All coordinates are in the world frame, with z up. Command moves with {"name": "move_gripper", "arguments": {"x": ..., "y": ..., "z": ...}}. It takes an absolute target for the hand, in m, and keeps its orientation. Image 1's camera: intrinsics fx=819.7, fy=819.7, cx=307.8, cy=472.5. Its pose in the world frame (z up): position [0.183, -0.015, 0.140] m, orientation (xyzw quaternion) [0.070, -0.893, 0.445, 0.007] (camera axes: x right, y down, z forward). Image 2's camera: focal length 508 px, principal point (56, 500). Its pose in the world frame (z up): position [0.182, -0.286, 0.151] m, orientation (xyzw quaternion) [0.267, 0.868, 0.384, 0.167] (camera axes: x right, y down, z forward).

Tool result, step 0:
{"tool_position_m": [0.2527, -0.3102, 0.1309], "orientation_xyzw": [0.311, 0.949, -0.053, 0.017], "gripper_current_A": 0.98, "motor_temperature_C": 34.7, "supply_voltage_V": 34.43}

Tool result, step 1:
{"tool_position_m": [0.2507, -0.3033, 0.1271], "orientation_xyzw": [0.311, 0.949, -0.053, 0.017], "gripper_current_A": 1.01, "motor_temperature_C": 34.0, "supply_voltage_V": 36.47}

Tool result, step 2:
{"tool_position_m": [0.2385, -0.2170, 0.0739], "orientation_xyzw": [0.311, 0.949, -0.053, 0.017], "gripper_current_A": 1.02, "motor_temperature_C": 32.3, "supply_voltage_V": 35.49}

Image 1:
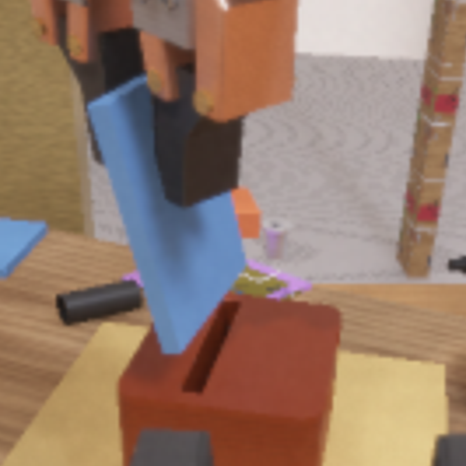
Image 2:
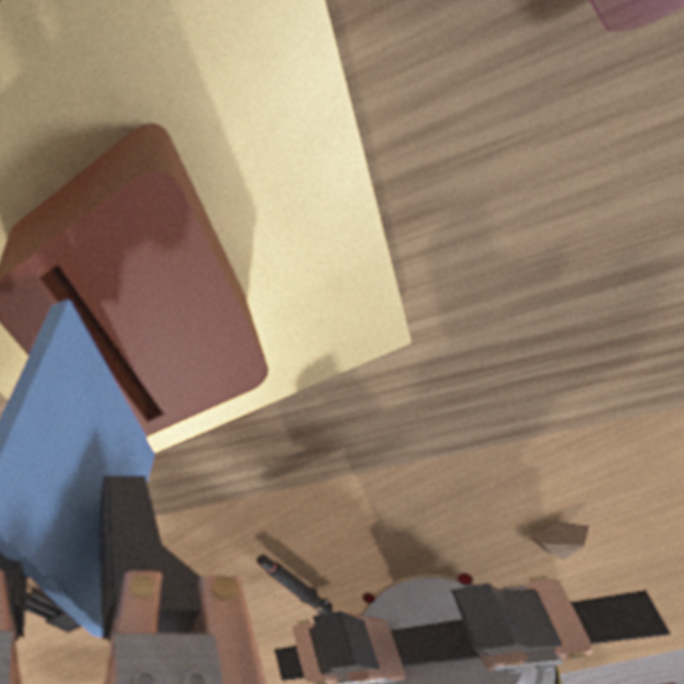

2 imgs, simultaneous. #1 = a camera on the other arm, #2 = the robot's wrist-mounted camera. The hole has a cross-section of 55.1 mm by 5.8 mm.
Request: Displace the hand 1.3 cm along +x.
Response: {"name": "move_gripper", "arguments": {"x": 0.2515, "y": -0.2170, "z": 0.0739}}

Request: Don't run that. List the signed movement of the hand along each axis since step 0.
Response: [-0.0142, 0.0932, -0.0570]
